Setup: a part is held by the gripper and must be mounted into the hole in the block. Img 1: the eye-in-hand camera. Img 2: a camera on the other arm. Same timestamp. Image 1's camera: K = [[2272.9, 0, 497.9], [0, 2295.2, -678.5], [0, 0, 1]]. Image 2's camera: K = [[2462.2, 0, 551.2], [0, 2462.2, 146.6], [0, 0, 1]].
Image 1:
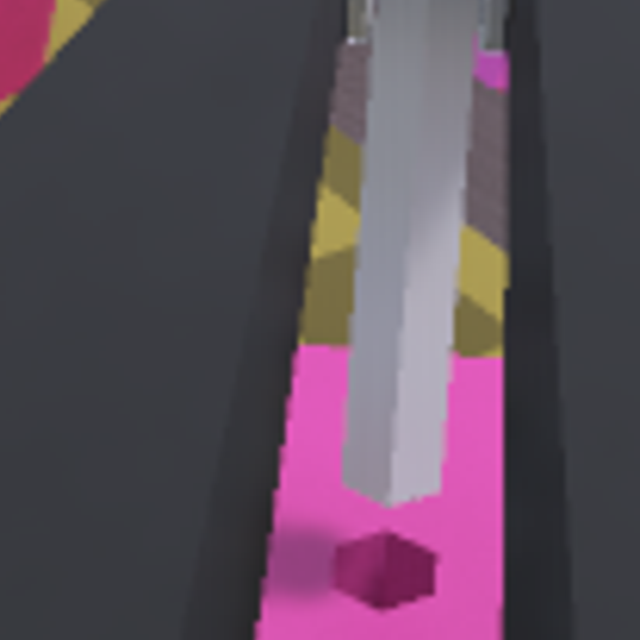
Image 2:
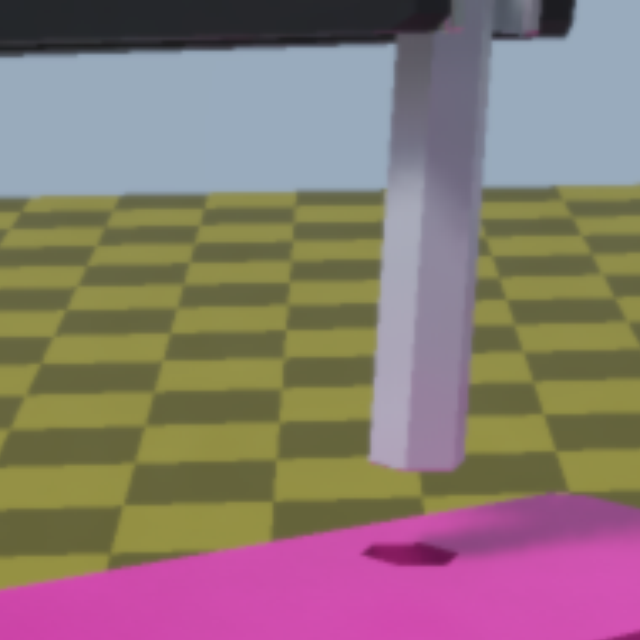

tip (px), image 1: (391, 471)
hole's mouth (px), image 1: (384, 569)
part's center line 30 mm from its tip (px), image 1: (419, 103)
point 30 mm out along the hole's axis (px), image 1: (411, 205)
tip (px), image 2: (416, 463)
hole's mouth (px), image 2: (410, 554)
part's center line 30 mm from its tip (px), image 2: (438, 126)
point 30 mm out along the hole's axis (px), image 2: (433, 219)
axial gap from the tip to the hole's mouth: 8 mm
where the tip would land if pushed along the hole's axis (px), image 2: (410, 554)
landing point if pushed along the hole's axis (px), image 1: (384, 569)

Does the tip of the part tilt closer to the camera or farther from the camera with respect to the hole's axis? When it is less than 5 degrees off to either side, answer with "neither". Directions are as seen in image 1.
neither
